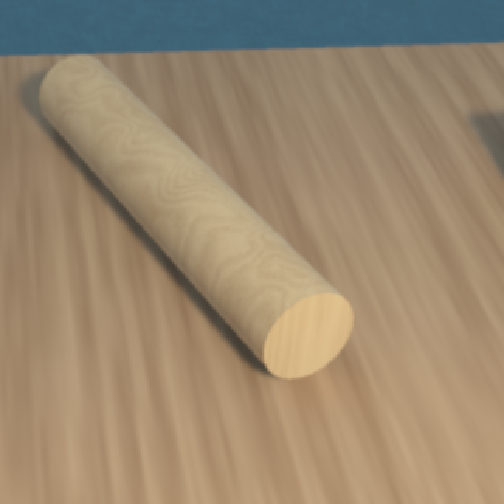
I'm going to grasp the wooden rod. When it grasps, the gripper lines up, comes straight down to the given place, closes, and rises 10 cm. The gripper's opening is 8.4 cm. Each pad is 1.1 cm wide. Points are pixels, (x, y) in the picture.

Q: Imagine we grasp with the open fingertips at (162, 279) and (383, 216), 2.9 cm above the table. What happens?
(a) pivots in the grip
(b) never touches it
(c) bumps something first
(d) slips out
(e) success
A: d
